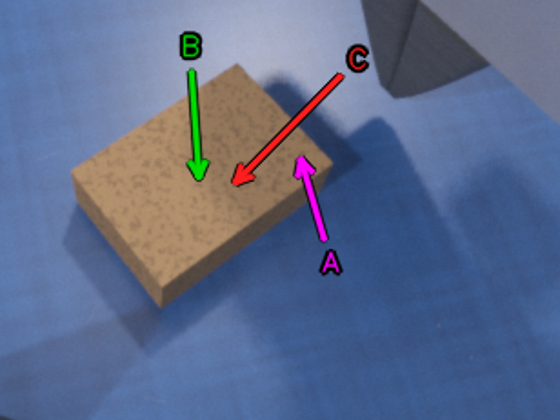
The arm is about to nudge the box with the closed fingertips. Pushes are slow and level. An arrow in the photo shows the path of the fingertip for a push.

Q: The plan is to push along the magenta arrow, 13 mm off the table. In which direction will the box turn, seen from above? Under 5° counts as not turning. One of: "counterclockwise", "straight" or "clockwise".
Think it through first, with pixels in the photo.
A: The push goes from (324, 238) to (301, 159).
In the photo, it goes mostly up.
The center of mass is at (200, 182).
The push's line passes right of the center of mass.
Pushing up, right of the center of mass, turns it counterclockwise.
Answer: counterclockwise
